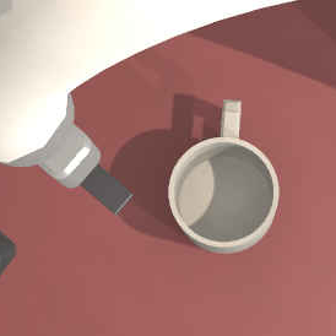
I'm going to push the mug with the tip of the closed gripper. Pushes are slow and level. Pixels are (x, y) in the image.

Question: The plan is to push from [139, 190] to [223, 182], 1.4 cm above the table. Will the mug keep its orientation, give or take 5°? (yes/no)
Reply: no
